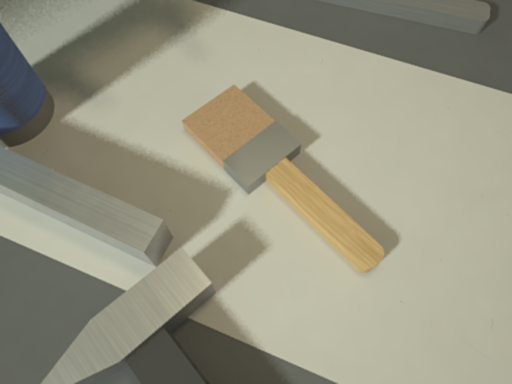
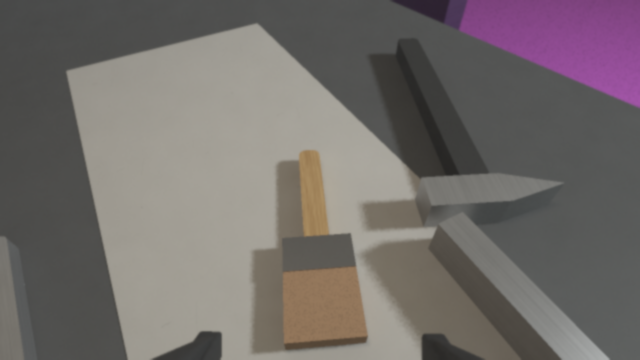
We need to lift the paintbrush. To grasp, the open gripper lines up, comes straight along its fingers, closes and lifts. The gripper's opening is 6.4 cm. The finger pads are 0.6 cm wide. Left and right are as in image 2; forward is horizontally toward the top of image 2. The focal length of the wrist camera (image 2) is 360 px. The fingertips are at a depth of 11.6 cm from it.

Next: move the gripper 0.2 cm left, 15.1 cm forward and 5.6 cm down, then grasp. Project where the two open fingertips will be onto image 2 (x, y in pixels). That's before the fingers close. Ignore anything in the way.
[273, 151] and [362, 151]

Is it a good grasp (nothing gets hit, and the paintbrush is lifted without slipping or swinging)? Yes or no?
No
